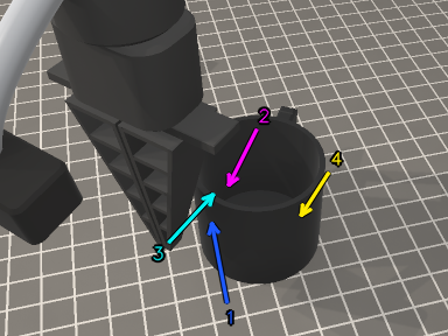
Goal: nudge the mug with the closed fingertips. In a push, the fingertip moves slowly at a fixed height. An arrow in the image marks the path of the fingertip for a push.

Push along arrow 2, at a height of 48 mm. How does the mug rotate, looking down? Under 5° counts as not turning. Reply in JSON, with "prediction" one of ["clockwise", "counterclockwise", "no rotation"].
{"prediction": "counterclockwise"}
